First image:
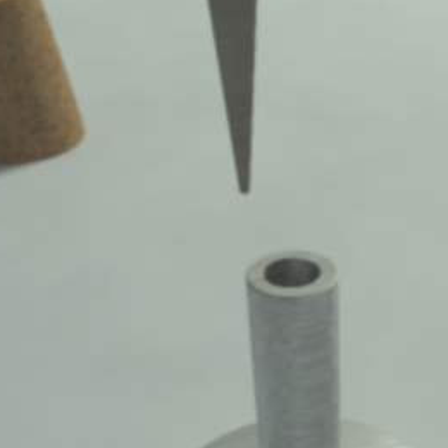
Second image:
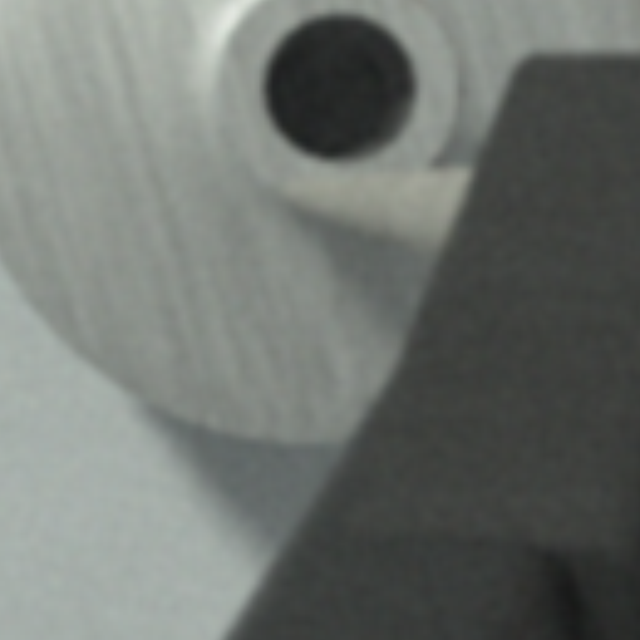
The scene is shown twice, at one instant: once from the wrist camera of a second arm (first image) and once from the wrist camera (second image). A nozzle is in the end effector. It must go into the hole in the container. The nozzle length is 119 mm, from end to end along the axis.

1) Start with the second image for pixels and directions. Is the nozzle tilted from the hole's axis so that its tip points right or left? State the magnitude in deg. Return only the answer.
Left, 19.0°

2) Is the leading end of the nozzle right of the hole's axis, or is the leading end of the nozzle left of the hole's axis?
Left

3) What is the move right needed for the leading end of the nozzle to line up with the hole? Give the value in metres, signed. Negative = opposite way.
+0.003

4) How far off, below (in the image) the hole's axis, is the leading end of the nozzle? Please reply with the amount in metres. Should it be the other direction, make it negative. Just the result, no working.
+0.007

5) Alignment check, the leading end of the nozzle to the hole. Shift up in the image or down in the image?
Up

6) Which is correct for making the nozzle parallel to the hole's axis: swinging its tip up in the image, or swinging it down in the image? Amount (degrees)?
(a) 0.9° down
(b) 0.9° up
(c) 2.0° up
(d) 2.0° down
d

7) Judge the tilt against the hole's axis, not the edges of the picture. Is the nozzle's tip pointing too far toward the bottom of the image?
No

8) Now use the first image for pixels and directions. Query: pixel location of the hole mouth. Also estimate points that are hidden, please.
[291, 272]

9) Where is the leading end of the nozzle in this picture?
[244, 190]

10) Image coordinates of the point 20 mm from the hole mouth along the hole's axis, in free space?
[287, 165]

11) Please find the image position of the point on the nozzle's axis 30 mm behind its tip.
[234, 36]

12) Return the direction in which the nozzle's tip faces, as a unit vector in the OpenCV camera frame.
[-0.01, 0.50, 0.87]

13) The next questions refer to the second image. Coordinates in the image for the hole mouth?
[340, 88]

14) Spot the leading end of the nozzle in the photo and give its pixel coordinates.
[297, 193]

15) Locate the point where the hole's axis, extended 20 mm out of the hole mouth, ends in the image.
[348, 82]

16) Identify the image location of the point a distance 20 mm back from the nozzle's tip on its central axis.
[418, 211]

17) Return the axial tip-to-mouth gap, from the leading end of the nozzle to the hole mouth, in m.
0.015 m

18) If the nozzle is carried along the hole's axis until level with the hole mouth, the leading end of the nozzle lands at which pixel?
[295, 189]

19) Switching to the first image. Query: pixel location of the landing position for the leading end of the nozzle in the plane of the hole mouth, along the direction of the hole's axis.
[250, 269]

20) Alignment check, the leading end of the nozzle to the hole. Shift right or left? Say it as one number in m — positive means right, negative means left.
+0.007

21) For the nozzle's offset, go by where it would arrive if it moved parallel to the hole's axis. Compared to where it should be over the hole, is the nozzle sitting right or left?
left
